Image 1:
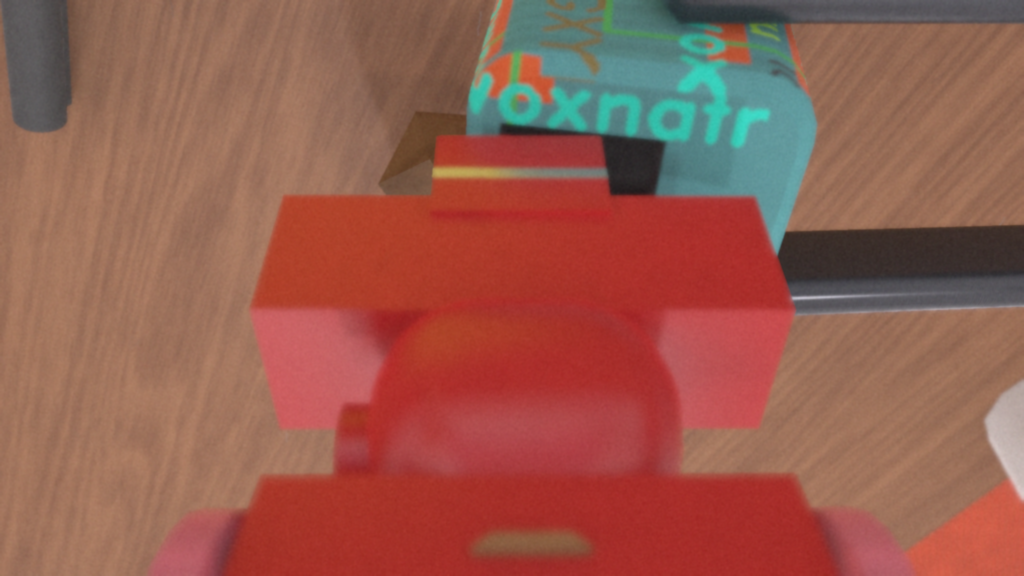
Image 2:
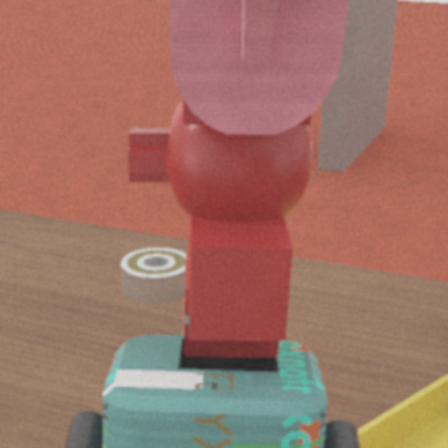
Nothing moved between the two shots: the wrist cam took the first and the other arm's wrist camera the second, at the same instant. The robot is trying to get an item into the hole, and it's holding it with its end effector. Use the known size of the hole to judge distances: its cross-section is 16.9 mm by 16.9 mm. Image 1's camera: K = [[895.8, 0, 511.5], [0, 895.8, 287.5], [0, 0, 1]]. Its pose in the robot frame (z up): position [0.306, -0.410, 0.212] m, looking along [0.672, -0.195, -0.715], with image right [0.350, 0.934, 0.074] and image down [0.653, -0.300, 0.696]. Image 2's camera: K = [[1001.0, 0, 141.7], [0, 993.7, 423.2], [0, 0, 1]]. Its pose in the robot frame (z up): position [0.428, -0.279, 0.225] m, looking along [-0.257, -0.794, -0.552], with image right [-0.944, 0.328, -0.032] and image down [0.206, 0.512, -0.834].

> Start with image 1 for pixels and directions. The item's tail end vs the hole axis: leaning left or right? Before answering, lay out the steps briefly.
Tip at [517, 197]
30 mm back along its center line: [523, 419]
If it were straight, that would be at [478, 416]
The difference has a component of 44.9 px right
At about 12.27 px/mm, that's 44.9 / 12.27 = 3.7 mm
Its tail end leans asin(3.7 / 30) = 7° that way, so its tip points left
Answer: right

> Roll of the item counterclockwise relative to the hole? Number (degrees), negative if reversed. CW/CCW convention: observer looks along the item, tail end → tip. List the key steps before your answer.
Across its tip, its midline runs from [444, 197] to [590, 198]
Matched to the hole, that would run from [444, 195] to [590, 200]
So it's rolled about 3° counterclockwise
Answer: 3

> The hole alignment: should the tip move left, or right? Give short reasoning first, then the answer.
Tip at [517, 197], hole at [574, 198]
Gap along the axis ≈ 1.1 mm
Pushed straight in, it lands at [518, 191]
Its miss has a component of 56.2 px left
Scale that way ≈ 9.35 px/mm
Offset = 56.2 / 9.35 = 6.0 mm
Answer: right

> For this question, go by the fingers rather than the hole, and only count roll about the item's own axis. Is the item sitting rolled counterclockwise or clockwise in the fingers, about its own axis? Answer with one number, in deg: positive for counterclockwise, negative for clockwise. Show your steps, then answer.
Across its tip, its midline runs from [444, 197] to [590, 198]
Square in the fingers, that would run from [444, 197] to [590, 198]
So it's rolled about 0°
Answer: 0
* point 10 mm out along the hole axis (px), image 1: [568, 259]
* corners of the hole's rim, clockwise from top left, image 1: [499, 122], [667, 140], [641, 267], [493, 250]
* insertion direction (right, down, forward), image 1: [0.11, -0.67, 0.74]
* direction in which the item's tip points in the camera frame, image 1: [-0.01, -0.67, 0.74]
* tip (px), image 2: [229, 338]
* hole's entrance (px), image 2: [228, 354]
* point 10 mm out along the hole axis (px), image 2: [230, 299]
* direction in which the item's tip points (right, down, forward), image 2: [0.00, 0.87, 0.50]
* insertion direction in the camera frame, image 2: [-0.01, 0.92, 0.39]
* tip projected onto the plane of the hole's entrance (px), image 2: [228, 343]
